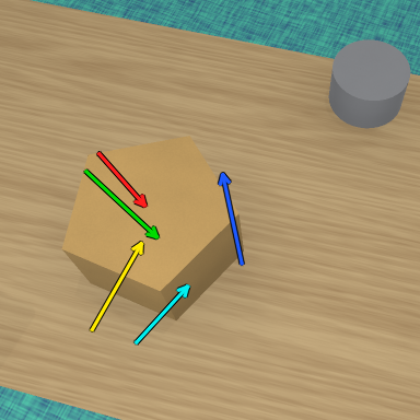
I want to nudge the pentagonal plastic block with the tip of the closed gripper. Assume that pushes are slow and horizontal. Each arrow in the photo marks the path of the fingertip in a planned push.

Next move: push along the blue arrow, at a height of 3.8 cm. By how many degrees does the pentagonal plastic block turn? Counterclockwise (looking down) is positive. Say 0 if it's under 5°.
36

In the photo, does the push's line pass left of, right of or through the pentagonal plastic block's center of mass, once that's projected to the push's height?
Right of it

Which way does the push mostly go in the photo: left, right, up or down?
up

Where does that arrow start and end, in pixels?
From (241, 263) to (222, 174)
